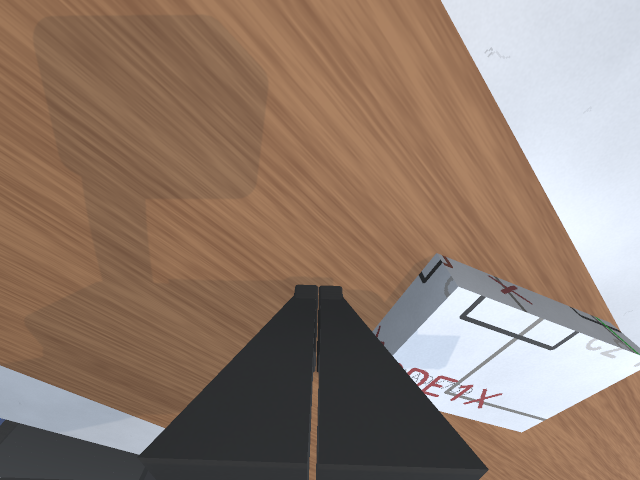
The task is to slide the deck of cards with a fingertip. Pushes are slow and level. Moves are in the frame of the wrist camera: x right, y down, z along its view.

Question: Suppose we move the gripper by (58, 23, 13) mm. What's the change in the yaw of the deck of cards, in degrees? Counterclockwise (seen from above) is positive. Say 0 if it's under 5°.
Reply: 0
